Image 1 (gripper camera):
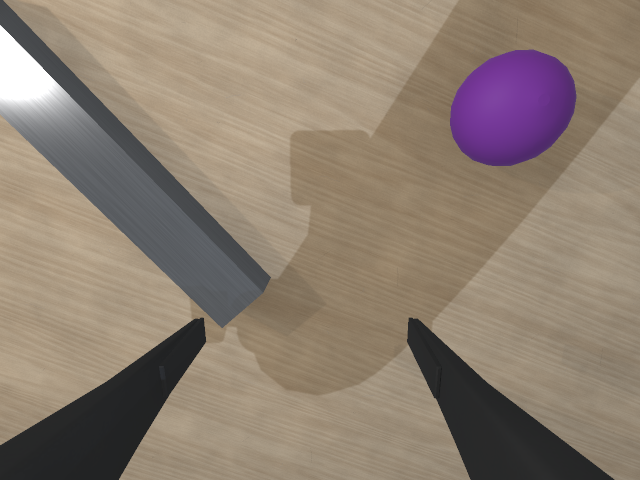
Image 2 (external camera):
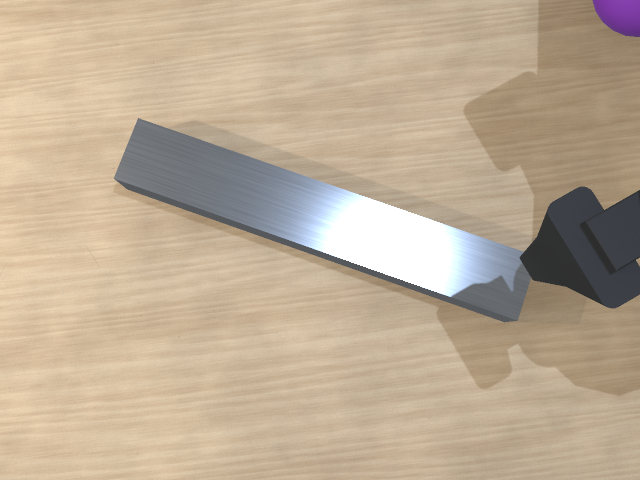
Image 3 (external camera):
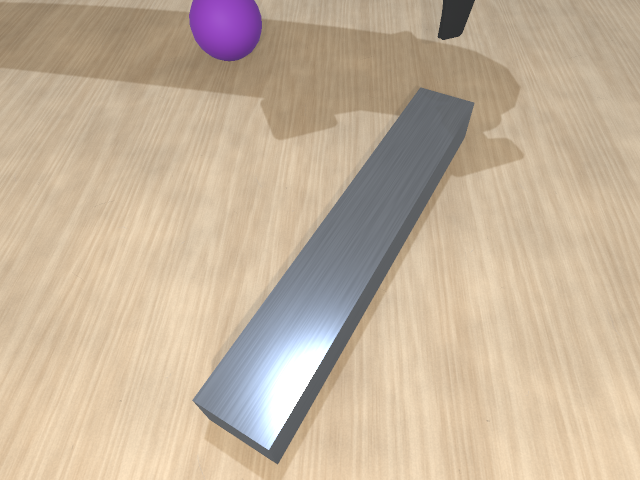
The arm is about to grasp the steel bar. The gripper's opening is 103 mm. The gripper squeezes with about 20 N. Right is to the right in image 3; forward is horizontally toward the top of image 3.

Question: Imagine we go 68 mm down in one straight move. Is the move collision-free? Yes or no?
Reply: No
